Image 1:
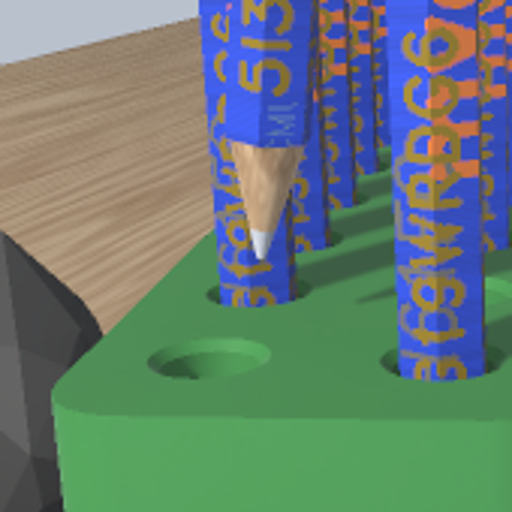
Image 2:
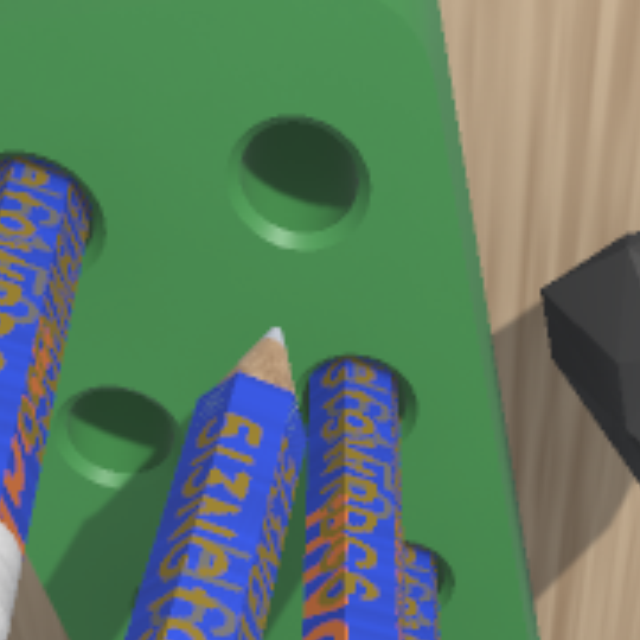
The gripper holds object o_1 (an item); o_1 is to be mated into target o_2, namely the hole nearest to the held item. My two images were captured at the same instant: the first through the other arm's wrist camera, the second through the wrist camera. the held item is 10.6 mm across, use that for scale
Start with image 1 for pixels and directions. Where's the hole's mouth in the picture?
[209, 357]
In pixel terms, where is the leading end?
[261, 257]
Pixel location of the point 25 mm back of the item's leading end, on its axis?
[273, 44]
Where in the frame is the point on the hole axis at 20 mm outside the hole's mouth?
[195, 185]
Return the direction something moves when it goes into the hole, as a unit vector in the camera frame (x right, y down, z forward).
[0.04, 0.96, 0.29]
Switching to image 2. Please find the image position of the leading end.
[276, 331]
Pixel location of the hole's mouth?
[299, 185]
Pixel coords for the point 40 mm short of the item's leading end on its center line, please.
[203, 606]
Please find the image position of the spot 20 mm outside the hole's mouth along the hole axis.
[294, 298]
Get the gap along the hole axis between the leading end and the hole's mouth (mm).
9.1 mm
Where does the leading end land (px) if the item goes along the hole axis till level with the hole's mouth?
[278, 280]
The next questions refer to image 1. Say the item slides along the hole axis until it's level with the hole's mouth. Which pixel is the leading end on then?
[266, 330]
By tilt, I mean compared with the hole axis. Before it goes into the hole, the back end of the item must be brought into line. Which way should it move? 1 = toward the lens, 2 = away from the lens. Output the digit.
2
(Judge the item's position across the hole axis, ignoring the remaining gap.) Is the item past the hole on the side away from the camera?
Yes
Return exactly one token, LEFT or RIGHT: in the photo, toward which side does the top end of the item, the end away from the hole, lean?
RIGHT
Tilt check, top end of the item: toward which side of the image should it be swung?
Left
